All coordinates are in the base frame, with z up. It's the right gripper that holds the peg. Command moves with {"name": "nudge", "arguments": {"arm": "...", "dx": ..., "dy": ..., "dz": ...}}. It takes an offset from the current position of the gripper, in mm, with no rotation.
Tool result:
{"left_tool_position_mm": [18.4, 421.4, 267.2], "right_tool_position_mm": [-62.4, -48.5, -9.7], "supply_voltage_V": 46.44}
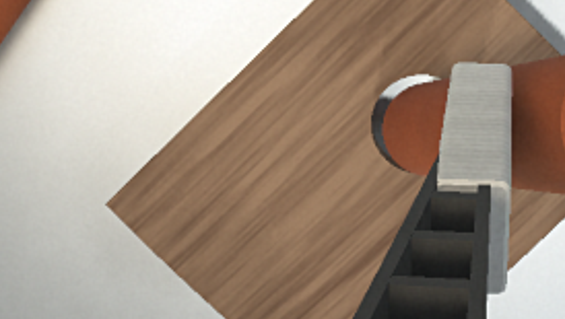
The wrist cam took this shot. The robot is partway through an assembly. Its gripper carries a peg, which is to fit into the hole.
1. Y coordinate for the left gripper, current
421.4 mm
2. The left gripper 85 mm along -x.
{"name": "nudge", "arguments": {"arm": "left", "dx": -85.0, "dy": 0.0, "dz": 0.0}}
